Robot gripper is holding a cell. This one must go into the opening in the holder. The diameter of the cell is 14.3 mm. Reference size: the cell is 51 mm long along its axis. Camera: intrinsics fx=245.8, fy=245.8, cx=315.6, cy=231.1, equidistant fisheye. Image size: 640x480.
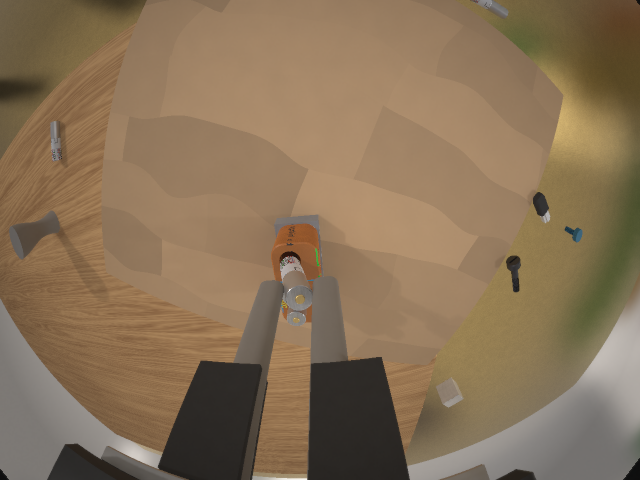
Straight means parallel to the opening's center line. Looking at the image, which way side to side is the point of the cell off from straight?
Left

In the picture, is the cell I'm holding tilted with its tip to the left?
Yes

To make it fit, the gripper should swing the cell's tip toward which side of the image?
Right

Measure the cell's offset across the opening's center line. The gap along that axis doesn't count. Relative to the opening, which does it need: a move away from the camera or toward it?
toward

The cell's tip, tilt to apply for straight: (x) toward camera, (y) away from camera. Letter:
x

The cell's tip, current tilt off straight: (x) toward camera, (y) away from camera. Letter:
y

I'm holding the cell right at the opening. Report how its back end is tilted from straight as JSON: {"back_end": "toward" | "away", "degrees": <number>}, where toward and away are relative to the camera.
{"back_end": "toward", "degrees": 12}
